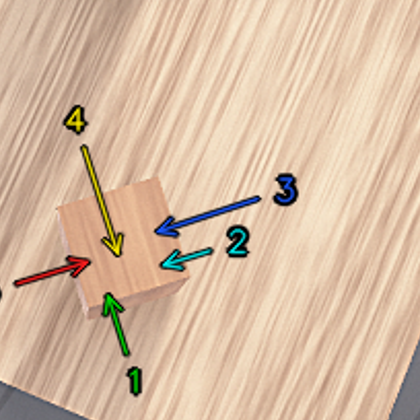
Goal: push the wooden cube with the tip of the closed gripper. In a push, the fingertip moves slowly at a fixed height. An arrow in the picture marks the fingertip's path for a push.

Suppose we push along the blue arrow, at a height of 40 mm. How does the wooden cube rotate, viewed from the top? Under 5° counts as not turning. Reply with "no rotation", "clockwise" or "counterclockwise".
no rotation
